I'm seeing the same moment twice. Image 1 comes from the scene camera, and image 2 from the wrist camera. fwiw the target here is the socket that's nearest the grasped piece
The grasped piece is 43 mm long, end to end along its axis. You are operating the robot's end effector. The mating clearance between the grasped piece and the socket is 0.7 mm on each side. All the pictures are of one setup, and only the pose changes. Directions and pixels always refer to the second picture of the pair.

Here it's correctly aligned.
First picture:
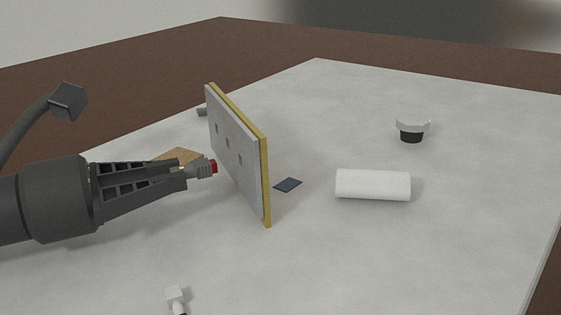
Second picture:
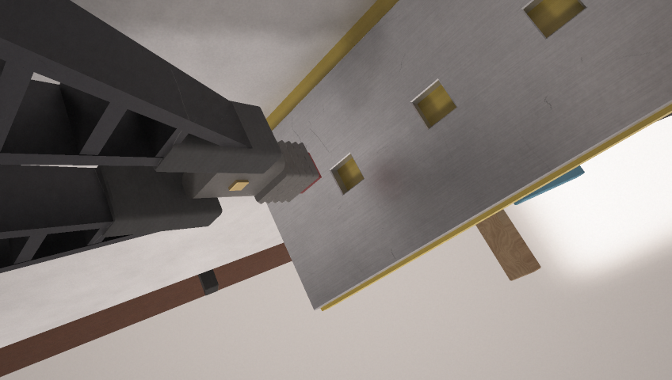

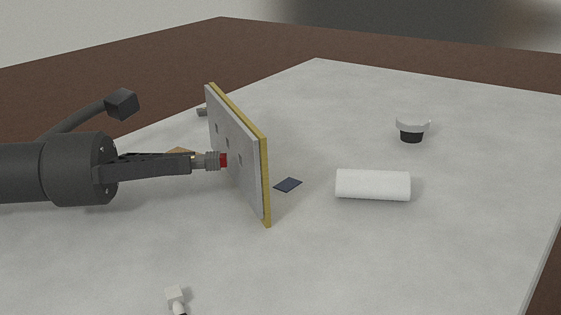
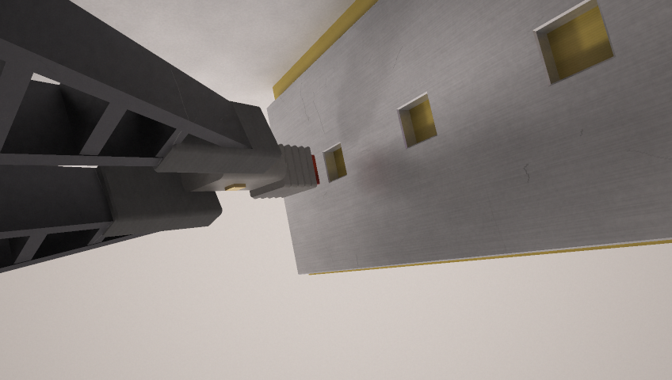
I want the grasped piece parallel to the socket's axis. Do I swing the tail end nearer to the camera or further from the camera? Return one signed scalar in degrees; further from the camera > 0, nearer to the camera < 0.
18.8

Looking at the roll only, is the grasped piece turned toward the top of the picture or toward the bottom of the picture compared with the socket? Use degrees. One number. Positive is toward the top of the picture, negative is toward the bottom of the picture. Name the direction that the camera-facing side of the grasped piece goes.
-0.3

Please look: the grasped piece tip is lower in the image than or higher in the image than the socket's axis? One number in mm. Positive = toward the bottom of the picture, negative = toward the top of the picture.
3

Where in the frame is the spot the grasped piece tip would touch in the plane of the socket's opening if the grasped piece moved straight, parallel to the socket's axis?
[336, 170]

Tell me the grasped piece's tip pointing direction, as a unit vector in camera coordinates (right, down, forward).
[0.60, -0.02, 0.80]

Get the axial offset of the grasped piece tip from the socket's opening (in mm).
13

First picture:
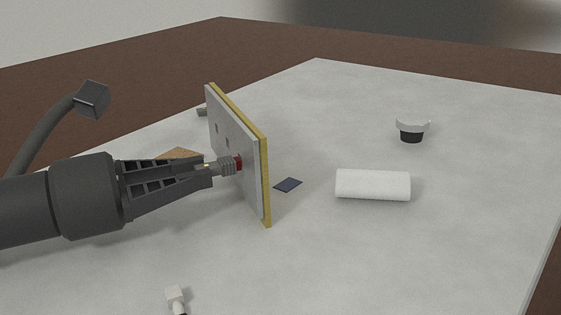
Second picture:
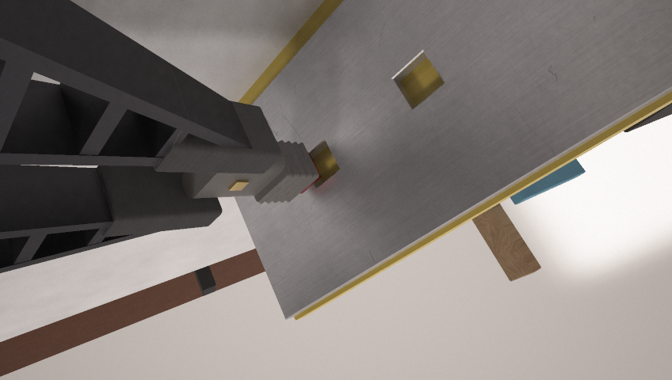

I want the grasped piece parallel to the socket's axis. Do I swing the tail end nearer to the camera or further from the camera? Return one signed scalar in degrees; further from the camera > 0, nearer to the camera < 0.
0.0

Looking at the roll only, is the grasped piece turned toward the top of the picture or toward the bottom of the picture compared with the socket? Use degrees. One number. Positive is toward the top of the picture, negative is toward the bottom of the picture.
0.0

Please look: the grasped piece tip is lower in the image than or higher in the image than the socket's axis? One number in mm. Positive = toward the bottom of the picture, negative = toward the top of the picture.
3

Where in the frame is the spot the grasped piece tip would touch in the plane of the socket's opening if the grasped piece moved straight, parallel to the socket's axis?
[310, 173]

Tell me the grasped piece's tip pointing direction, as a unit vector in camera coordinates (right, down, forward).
[0.60, -0.02, 0.80]

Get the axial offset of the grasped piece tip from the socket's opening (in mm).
2
